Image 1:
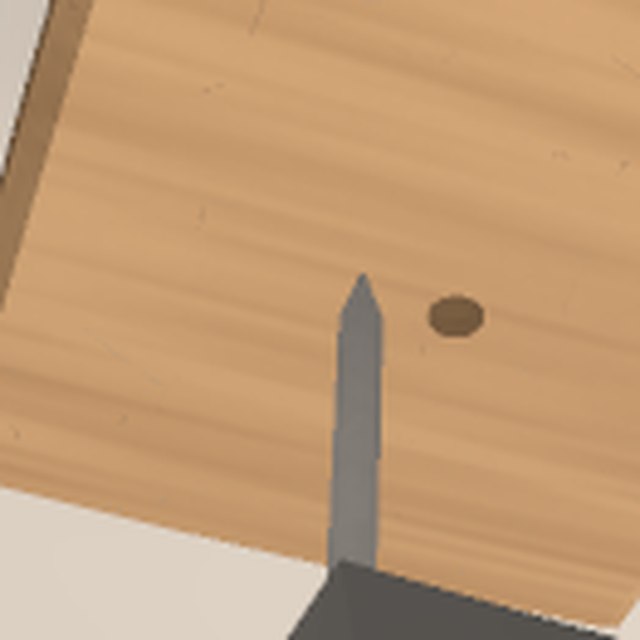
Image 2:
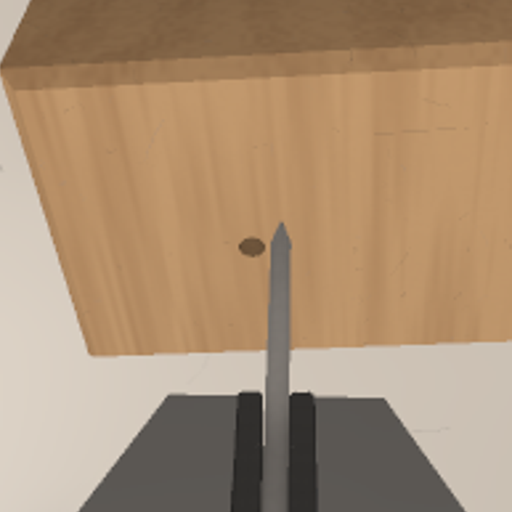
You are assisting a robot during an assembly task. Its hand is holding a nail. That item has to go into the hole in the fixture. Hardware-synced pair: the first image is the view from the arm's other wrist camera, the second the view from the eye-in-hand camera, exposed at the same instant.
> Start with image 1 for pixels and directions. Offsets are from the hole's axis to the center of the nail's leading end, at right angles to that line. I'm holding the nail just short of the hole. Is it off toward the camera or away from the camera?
It's off toward the camera.
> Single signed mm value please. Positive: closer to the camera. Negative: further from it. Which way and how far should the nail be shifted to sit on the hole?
-5
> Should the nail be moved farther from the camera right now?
Yes
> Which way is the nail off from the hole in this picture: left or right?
left
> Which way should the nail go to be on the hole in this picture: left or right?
right
